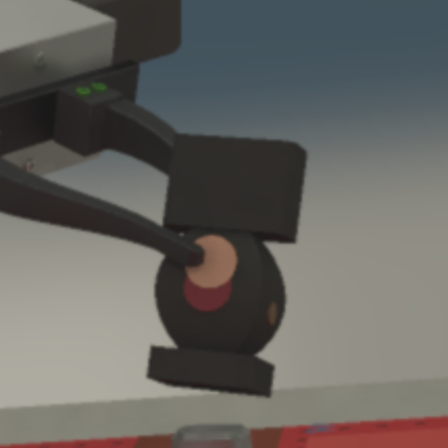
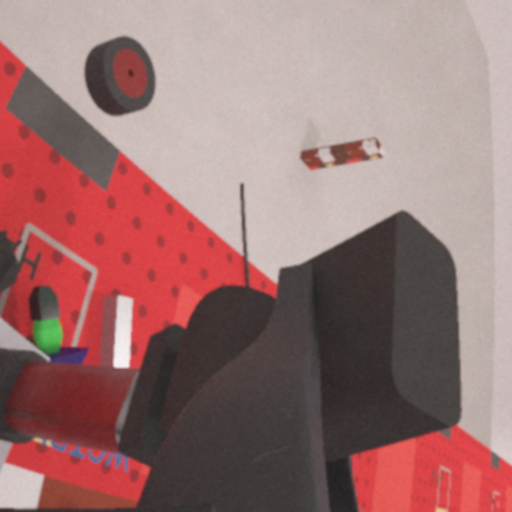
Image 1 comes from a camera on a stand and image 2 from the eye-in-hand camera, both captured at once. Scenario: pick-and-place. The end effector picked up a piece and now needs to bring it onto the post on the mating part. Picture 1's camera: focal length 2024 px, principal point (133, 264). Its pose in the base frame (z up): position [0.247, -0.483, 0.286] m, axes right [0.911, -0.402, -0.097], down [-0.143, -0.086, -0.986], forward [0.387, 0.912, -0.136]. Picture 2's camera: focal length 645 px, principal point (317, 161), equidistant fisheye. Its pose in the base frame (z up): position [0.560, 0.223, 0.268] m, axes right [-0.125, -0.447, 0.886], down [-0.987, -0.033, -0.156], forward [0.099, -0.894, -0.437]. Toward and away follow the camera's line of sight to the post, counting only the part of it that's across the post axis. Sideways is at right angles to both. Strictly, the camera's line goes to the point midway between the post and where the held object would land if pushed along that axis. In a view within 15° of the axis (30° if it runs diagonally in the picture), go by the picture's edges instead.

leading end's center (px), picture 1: (208, 388)
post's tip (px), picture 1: (209, 428)
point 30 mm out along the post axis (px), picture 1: (201, 336)
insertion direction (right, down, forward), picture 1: [0.10, 0.99, 0.14]
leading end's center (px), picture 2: (173, 410)
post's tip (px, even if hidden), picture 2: (147, 412)
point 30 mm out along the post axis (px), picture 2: (235, 420)
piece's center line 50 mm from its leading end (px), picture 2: (310, 360)
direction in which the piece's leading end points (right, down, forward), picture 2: [-0.72, 0.46, 0.51]
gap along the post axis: 12.4 mm
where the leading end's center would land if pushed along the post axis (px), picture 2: (139, 407)
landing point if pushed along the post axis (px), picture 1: (212, 425)
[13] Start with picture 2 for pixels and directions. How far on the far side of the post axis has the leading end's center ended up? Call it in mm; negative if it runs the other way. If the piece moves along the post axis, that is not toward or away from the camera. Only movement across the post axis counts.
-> -3.6
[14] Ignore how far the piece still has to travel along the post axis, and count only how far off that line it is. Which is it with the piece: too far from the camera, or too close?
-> Too close to the camera, 3.6 mm.
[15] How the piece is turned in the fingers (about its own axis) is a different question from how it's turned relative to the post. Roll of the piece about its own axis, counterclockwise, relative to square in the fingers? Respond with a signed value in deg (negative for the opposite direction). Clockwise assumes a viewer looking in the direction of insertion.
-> 25
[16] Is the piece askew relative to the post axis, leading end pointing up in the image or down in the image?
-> down
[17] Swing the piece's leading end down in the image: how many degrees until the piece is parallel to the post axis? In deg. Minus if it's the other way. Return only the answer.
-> -14
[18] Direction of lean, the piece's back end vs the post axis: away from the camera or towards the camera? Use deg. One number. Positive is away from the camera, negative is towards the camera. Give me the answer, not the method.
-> -15
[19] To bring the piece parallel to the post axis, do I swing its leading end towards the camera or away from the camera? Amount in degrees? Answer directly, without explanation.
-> towards, 15 deg
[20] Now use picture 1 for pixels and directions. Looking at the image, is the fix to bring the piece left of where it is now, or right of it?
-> The fix is to bring it left.
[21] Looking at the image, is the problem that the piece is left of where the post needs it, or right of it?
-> It's right of it.
